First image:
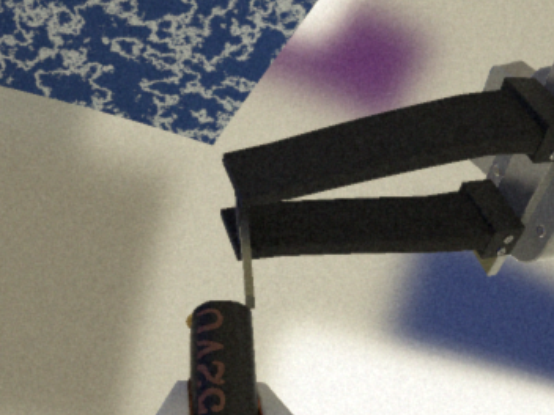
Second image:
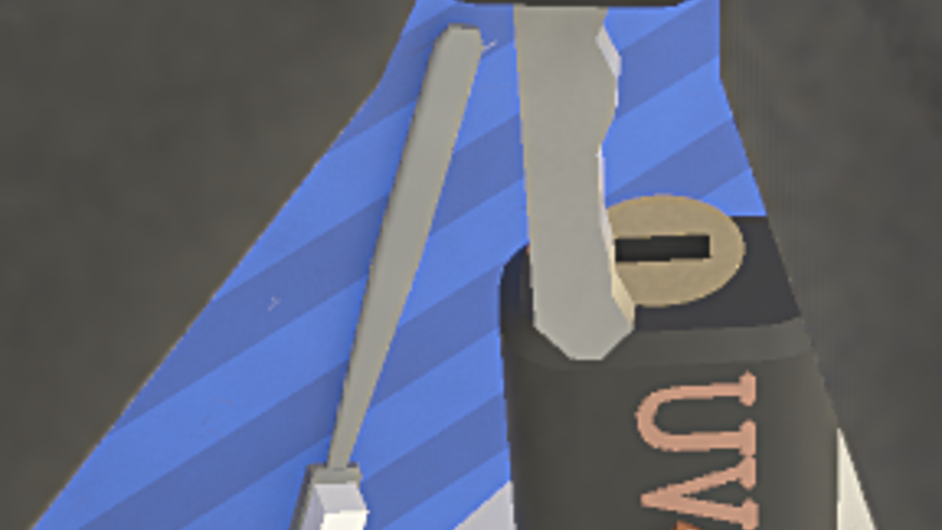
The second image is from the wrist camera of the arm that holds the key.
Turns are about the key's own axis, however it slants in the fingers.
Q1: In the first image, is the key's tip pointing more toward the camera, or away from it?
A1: toward
